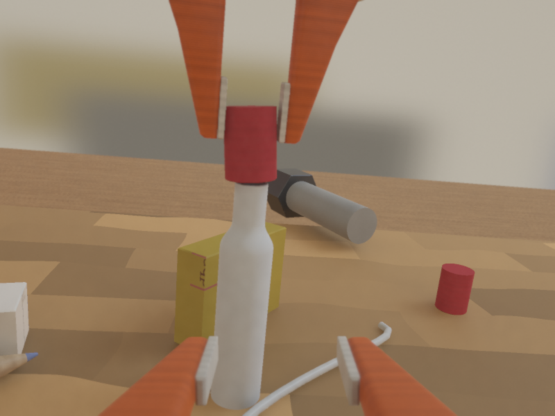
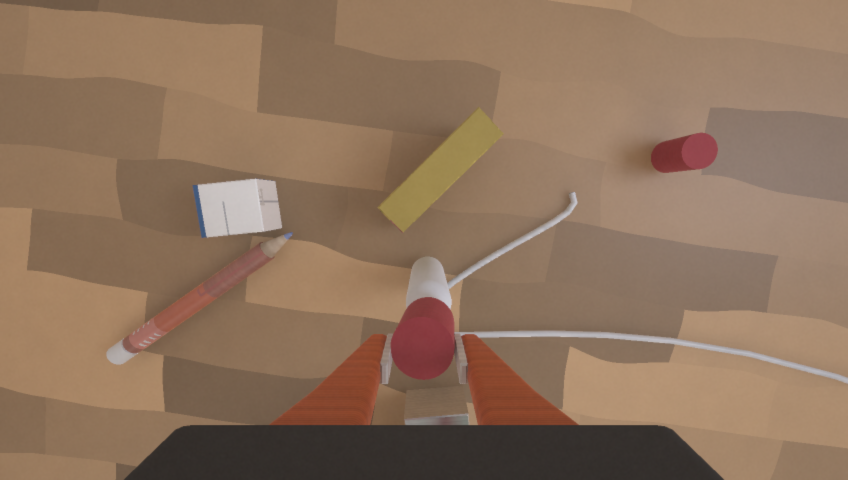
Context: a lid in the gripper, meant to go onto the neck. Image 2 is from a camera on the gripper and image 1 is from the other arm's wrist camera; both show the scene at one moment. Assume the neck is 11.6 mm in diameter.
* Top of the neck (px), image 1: (251, 182)
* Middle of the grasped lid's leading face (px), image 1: (250, 178)
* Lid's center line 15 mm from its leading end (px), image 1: (250, 135)
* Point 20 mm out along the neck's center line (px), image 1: (256, 124)
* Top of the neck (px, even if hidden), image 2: (429, 321)
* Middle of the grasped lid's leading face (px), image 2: (428, 322)
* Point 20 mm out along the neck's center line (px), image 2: (430, 344)
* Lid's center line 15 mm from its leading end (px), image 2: (424, 336)
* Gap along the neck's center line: 1.3 mm
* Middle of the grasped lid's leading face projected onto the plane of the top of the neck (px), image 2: (428, 320)
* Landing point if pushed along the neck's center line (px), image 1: (250, 182)
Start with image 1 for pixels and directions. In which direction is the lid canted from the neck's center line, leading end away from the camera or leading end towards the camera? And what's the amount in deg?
2° towards
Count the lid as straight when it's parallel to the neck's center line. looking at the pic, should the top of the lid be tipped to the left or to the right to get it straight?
right
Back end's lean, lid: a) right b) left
b
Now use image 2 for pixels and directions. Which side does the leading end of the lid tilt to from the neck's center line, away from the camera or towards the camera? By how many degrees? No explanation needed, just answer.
3° away
